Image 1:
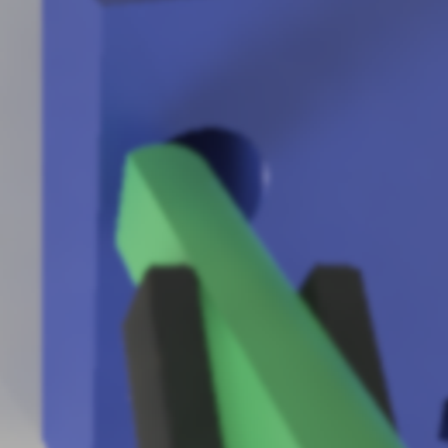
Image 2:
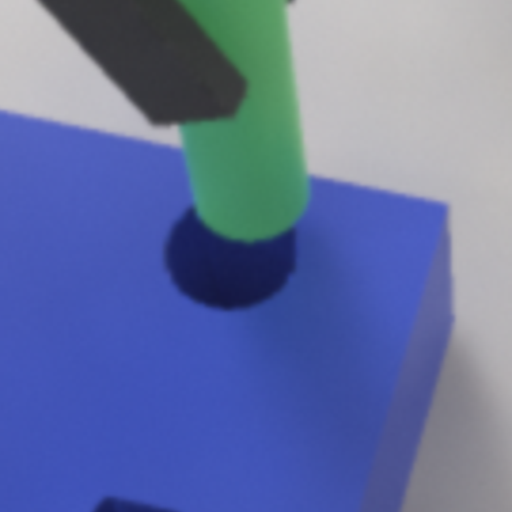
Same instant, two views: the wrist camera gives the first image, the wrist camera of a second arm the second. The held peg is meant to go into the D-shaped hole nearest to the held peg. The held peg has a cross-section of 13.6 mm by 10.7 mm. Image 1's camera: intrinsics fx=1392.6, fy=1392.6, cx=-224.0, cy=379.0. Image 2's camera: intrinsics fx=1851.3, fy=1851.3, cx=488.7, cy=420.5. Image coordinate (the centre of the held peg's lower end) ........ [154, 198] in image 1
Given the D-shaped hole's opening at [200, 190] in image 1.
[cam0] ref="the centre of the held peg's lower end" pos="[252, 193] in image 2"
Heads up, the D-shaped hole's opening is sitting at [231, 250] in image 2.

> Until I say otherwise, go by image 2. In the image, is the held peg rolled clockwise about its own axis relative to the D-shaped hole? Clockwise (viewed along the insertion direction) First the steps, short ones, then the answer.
Across its leading end, its midline runs from [199, 177] to [305, 209]
Matched to the D-shaped hole, that would run from [197, 181] to [307, 205]
So it's rolled about 5° clockwise
Answer: yes

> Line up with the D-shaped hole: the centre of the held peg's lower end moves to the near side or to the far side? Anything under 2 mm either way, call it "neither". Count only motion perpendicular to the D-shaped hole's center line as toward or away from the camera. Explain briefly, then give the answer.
Image 2: leading end at [252, 193], D-shaped hole at [231, 250]
Image 1: leading end at [154, 198], D-shaped hole at [200, 190]
Let g be the gap along the axis, d the offset away from image 2's camera, and s the offset to the right in image 2
s ≈ 4.0 mm
In image 2 it looks 5.9 mm out along the axis: 0.51 g + 0.86 d - 0.02 s = 5.9
In image 1 it looks -4.4 mm across the axis (right is positive): -0.99 d + 0.15 s = -4.4
Solving: g = 3.2 mm, d = 5.1 mm
Answer: near side

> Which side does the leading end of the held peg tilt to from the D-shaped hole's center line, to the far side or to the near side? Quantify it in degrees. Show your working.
If it were straight, the held peg would be seen about 32° from end-on
It's seen about 35° from end-on
Its back end leans 35 - 32 = 3° to the far side, so its leading end points to the near side
Answer: near side, 3°
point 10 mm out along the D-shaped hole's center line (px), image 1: [228, 224]
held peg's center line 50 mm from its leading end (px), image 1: [285, 422]
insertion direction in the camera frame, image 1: [-0.05, -0.49, 0.87]
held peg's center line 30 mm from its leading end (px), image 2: [223, 27]
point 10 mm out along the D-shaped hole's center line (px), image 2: [220, 207]
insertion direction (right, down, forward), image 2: [0.00, 0.41, 0.91]
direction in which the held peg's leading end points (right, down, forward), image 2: [-0.01, 0.47, 0.89]
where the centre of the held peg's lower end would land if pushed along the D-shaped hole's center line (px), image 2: [255, 207]
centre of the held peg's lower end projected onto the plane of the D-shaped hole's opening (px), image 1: [147, 188]

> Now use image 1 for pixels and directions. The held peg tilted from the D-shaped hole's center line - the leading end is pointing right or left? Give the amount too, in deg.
right, 4°

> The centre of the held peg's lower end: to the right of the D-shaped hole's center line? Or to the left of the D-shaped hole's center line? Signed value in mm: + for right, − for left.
-6.5

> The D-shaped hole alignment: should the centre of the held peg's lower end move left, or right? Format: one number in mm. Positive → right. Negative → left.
+6.5
